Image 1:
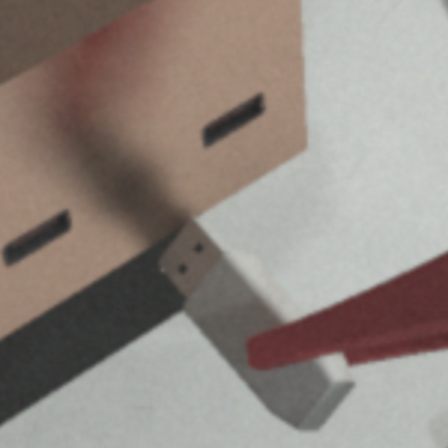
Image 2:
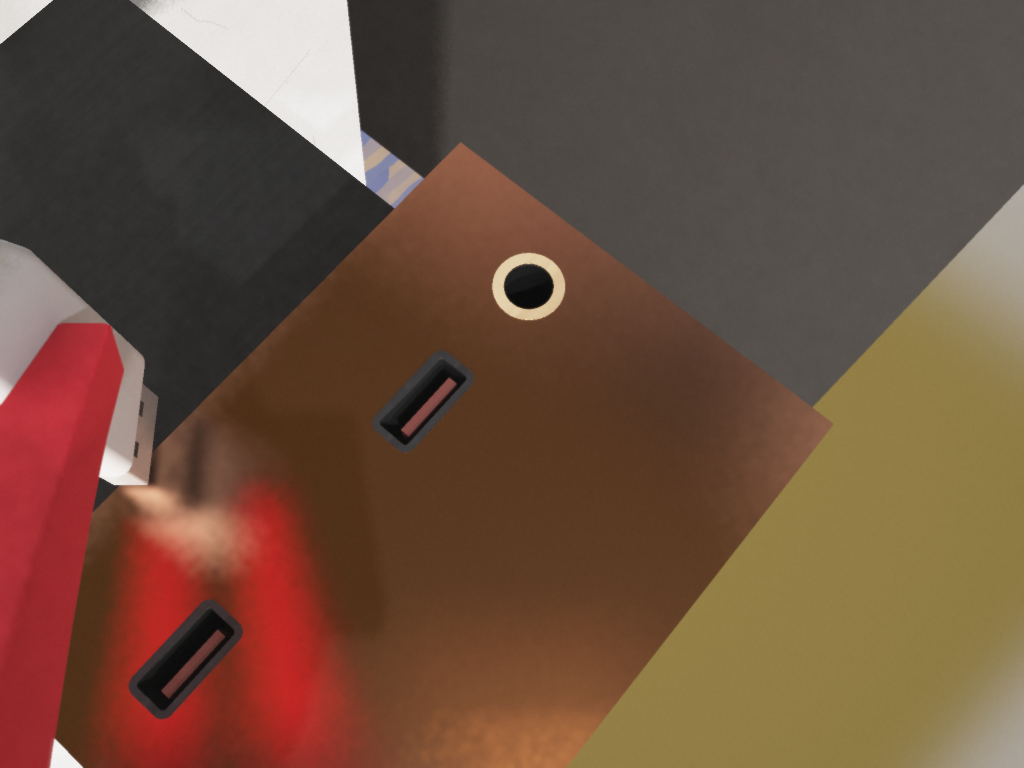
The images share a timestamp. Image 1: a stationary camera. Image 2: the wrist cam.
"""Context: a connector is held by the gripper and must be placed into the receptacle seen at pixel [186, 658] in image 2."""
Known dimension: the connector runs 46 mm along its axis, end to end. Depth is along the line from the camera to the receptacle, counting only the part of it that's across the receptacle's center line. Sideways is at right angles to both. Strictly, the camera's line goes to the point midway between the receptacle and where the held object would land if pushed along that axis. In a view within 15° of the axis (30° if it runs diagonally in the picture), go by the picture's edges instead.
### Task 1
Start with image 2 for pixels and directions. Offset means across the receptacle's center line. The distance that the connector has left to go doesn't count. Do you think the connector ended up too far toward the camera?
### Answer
No
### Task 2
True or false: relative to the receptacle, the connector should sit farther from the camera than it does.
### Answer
False
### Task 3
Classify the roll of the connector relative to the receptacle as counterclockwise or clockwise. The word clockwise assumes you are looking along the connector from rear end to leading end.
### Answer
Counterclockwise
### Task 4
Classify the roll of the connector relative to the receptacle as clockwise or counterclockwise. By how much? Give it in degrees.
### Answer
Counterclockwise, 40°
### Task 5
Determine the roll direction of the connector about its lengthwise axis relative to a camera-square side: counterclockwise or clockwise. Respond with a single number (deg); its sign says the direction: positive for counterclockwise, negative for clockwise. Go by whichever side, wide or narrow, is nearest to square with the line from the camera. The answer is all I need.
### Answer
+34
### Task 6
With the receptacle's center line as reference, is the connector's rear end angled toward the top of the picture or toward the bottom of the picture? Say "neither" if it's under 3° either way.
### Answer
neither
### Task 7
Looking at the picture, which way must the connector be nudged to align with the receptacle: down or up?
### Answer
Down
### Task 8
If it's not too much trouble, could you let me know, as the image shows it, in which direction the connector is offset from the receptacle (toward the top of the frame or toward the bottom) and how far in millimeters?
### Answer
Toward the top of the frame, 22 mm
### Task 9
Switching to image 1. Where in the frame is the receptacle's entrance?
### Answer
(233, 120)
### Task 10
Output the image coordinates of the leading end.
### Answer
(180, 240)
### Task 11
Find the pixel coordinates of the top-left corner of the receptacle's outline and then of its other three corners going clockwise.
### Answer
(205, 128), (259, 96), (260, 112), (207, 144)
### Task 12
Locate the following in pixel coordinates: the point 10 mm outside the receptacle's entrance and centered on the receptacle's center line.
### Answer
(265, 153)
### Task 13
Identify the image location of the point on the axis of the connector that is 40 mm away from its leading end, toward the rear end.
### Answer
(305, 382)
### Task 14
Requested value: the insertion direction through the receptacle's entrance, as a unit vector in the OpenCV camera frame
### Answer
[-0.59, -0.61, 0.53]
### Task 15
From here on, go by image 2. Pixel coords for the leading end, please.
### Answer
(136, 440)
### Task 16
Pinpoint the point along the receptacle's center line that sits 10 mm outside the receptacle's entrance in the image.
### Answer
(157, 654)
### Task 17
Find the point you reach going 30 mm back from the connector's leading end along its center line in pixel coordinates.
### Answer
(25, 362)
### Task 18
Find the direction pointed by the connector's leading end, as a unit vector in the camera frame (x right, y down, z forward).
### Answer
[0.00, 0.31, 0.95]
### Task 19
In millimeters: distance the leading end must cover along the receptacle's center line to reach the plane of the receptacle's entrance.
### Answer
1 mm
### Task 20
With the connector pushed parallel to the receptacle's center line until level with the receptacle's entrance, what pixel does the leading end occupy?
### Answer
(139, 442)
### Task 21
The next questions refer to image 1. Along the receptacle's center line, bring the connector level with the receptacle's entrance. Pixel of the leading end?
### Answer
(177, 237)
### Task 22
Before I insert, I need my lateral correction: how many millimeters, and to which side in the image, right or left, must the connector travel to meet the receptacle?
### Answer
23 mm, right
